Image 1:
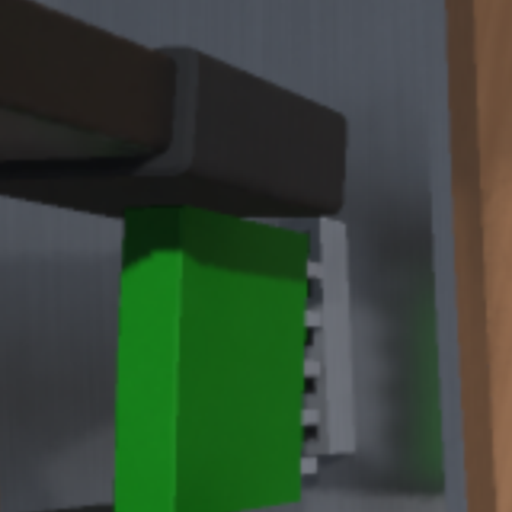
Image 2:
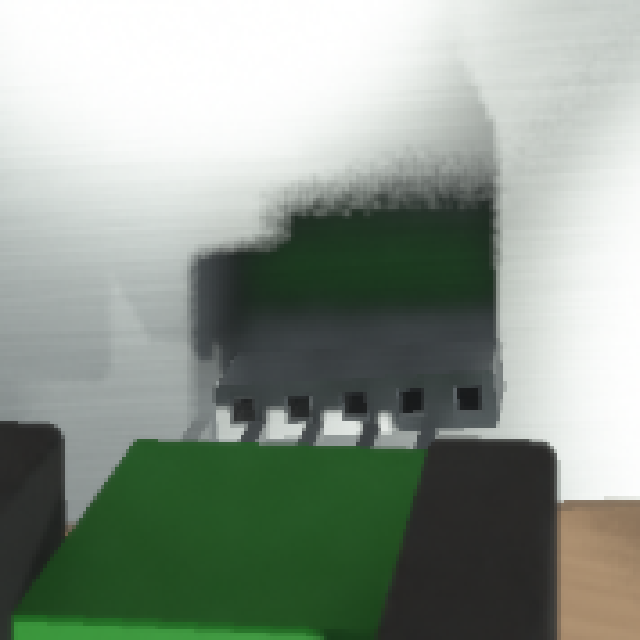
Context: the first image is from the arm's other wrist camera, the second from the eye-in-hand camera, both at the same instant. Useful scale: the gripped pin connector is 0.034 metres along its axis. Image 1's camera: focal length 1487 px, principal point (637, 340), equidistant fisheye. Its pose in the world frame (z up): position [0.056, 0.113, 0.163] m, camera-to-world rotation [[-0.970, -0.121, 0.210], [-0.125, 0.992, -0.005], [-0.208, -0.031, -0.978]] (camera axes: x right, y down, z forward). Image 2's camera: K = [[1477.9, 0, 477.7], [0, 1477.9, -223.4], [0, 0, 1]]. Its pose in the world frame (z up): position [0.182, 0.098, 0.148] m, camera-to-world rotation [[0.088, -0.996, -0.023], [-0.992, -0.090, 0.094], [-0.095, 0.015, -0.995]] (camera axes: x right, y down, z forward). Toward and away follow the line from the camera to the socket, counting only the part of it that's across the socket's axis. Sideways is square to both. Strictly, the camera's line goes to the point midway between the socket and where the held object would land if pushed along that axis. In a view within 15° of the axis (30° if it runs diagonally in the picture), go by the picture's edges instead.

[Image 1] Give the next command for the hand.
Roll the gripped pin connector 4.8 degrees counterclockwise, as seen from its back end. Shift the gripped pin connector 3 mm up in the image and 2 mm away from the camera. Then slide it straight in.
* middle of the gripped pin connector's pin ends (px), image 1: (313, 368)
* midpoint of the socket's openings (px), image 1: (302, 336)
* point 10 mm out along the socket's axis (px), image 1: (261, 332)
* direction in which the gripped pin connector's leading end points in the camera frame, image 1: [0.21, 0.03, 0.98]
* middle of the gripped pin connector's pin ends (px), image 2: (315, 431)
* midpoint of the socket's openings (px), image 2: (354, 406)
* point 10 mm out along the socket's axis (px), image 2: (332, 459)
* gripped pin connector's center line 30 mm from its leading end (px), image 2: (224, 632)
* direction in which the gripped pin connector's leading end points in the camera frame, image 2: [0.10, -0.01, 1.00]
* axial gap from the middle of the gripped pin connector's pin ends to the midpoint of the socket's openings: 1 mm
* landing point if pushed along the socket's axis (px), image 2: (317, 425)
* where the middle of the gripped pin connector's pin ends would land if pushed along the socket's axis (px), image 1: (317, 368)
